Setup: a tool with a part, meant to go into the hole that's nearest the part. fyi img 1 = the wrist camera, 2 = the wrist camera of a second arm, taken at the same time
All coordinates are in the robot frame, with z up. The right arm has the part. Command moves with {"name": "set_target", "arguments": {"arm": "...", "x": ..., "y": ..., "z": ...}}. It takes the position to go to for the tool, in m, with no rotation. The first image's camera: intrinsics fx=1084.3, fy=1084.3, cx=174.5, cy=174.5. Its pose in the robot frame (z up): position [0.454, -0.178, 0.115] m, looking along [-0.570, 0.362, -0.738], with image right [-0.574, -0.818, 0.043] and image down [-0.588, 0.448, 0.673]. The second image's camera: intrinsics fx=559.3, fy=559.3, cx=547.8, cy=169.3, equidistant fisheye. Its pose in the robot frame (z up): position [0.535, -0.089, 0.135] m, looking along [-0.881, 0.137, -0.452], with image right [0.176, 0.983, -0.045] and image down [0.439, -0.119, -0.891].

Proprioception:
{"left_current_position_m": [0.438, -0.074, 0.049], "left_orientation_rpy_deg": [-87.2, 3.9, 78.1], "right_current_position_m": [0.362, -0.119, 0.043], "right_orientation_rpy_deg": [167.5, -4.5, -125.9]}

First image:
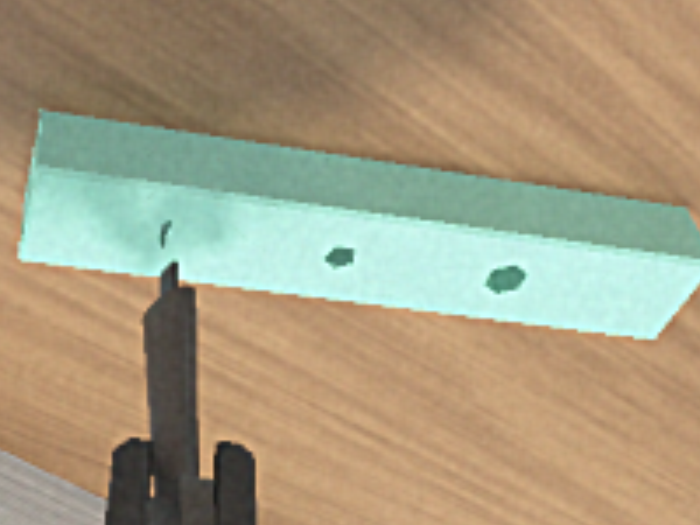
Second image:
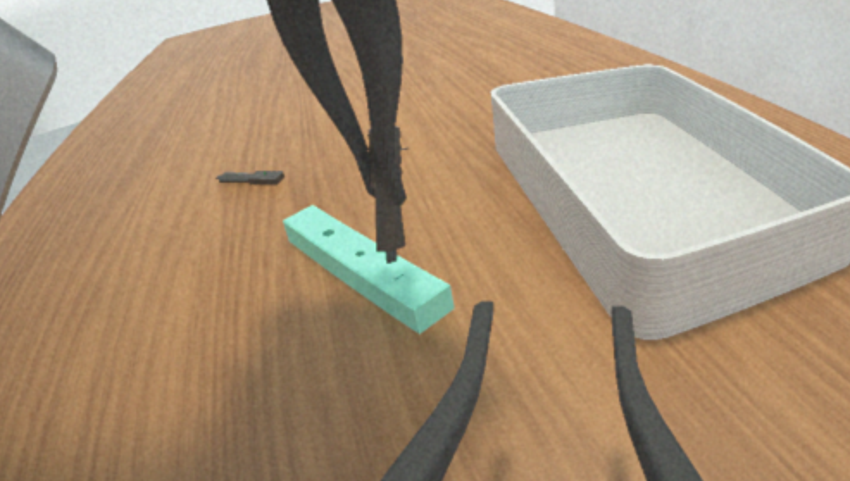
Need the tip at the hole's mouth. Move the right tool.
{"name": "set_target", "arguments": {"arm": "right", "x": 0.361, "y": -0.118, "z": 0.036}}

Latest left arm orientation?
[-87.2, 3.9, 78.1]

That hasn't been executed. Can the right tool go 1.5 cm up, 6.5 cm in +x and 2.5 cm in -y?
{"name": "set_target", "arguments": {"arm": "right", "x": 0.427, "y": -0.144, "z": 0.058}}
